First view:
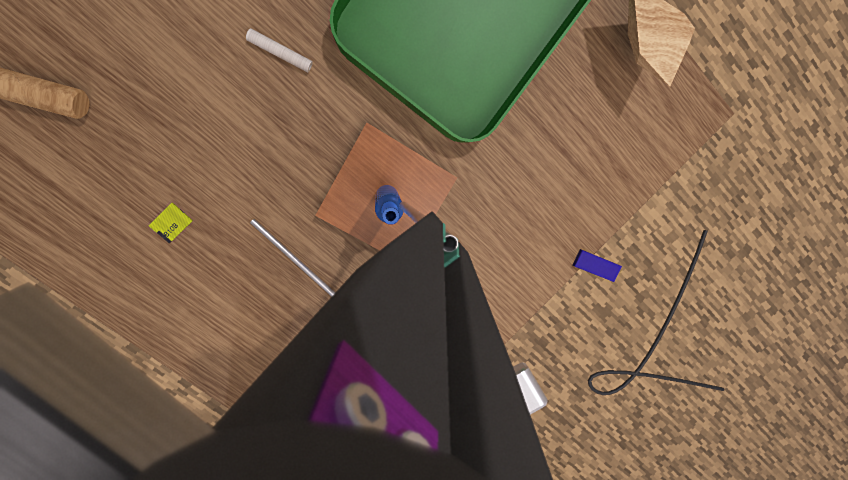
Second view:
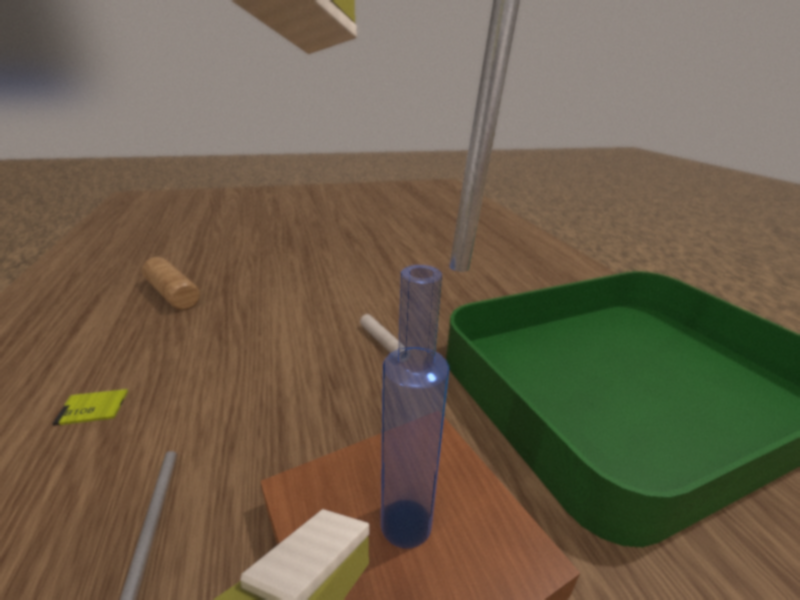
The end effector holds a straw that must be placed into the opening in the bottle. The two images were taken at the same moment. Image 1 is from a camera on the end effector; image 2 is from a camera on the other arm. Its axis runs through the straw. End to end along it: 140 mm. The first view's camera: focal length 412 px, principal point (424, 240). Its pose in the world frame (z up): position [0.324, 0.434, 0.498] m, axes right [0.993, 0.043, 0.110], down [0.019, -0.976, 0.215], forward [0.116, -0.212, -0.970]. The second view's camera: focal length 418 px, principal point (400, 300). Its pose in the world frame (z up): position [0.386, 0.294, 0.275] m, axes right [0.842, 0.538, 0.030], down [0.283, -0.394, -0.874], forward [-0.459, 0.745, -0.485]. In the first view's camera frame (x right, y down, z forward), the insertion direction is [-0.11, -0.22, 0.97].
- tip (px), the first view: (403, 205)
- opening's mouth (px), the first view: (390, 216)
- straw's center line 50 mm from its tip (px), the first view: (413, 214)
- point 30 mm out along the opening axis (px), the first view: (392, 223)
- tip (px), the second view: (459, 267)
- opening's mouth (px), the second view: (421, 272)
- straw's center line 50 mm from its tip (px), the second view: (493, 73)
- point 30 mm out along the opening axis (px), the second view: (428, 165)
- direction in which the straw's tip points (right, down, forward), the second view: [-0.09, 0.88, 0.47]
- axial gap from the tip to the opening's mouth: 1 mm
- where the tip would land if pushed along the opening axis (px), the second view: (458, 271)
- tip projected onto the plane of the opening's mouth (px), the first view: (403, 205)

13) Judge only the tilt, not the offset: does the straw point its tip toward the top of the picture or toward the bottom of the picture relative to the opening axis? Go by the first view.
down

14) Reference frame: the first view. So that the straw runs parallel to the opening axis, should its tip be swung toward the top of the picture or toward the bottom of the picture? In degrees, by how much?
up, 2°

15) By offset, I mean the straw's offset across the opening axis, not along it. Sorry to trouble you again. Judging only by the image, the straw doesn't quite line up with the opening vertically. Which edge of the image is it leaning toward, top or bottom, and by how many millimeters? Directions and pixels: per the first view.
Top, 7 mm

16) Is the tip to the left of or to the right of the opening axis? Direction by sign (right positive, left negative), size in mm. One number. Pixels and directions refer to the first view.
9

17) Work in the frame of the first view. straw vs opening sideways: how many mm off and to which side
9 mm, right

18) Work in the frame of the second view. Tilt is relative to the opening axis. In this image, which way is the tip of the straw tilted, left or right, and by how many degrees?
Left, 4 degrees
